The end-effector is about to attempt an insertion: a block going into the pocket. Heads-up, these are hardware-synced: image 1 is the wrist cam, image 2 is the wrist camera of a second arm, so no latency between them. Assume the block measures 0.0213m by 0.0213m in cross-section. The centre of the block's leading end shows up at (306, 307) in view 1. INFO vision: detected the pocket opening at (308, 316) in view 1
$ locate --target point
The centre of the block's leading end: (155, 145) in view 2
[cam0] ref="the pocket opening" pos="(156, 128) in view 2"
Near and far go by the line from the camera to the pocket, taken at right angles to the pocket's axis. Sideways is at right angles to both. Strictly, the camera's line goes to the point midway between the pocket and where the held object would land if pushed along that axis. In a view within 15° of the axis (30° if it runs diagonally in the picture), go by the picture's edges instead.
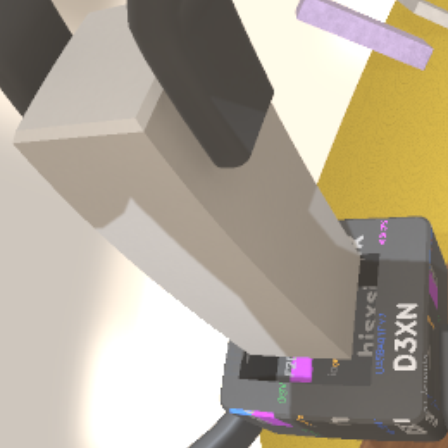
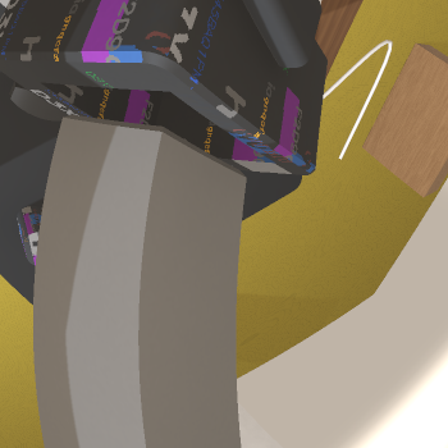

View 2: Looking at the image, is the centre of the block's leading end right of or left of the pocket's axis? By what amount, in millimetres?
Right, 0.4 mm
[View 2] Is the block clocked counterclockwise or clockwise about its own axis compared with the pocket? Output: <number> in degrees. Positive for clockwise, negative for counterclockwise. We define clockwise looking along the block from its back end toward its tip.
0
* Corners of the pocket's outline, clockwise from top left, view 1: (259, 254), (379, 253), (370, 386), (238, 378)
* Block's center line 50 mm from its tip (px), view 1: (170, 148)
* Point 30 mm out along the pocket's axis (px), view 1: (239, 242)
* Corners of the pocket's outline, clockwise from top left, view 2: (39, 82), (170, 91), (276, 163), (150, 149)
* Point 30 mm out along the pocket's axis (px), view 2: (133, 333)
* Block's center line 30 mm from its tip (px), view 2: (134, 347)
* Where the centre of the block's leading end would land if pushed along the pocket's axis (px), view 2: (158, 130)
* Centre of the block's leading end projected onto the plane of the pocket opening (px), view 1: (311, 311)
